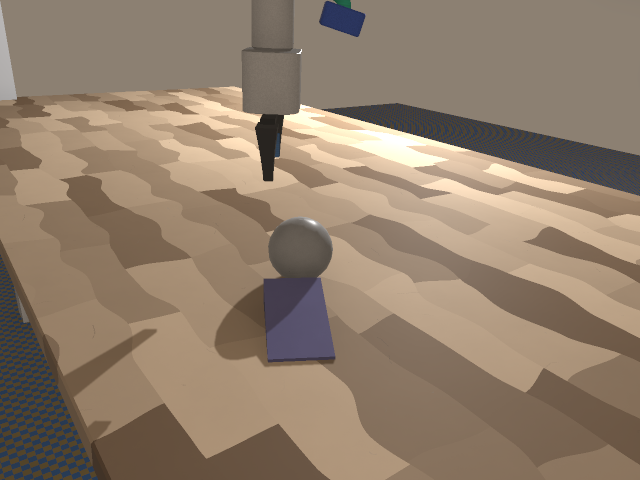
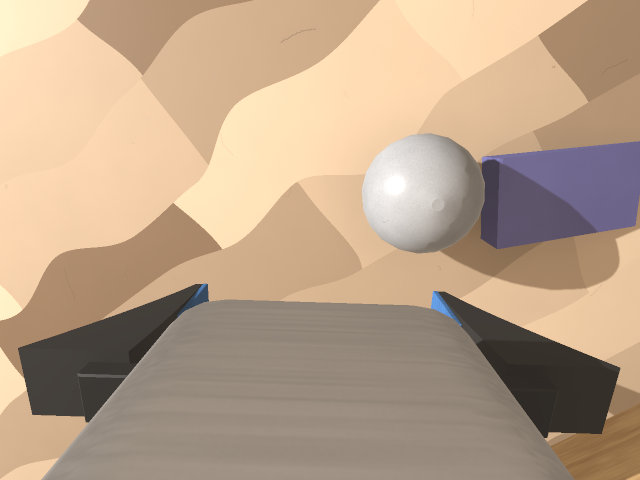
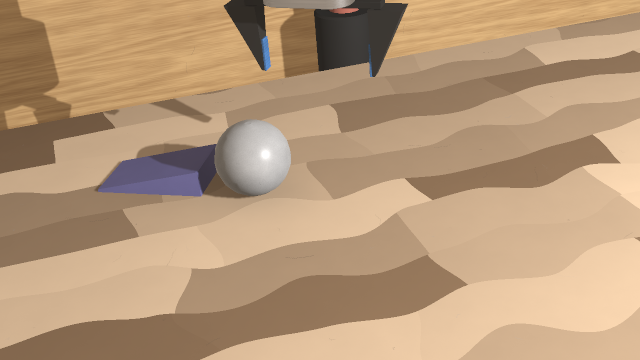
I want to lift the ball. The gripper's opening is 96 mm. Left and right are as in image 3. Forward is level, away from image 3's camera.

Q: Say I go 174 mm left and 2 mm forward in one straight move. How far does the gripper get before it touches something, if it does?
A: All the way
